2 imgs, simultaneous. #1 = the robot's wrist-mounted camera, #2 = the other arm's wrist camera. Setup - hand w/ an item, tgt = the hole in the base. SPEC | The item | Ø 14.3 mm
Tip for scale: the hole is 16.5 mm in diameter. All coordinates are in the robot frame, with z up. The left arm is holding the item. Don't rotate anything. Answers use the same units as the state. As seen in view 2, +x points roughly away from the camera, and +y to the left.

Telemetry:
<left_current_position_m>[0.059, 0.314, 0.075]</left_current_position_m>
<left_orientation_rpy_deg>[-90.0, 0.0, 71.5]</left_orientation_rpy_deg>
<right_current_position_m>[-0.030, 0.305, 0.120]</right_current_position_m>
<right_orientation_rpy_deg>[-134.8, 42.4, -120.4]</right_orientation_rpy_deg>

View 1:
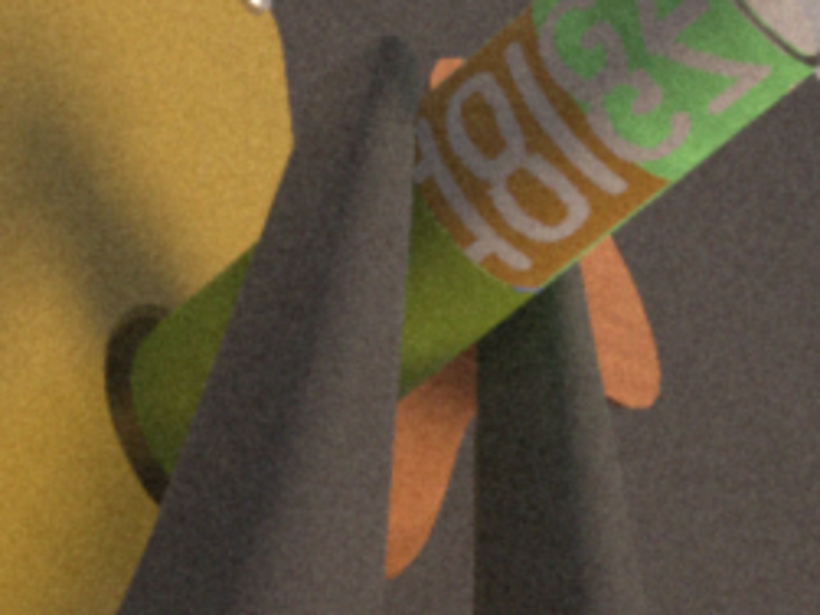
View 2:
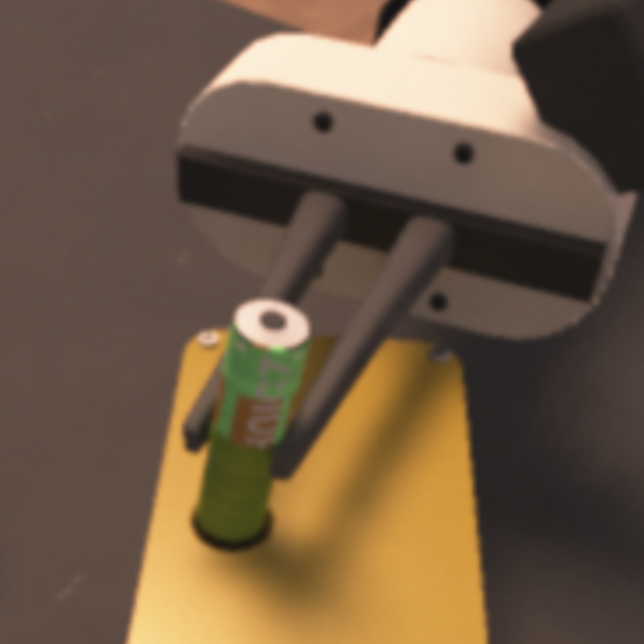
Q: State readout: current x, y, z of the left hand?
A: [0.059, 0.314, 0.075]
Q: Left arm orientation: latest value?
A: [-90.0, 0.0, 71.5]
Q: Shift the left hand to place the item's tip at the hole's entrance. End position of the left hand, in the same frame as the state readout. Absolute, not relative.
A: [0.059, 0.314, 0.074]
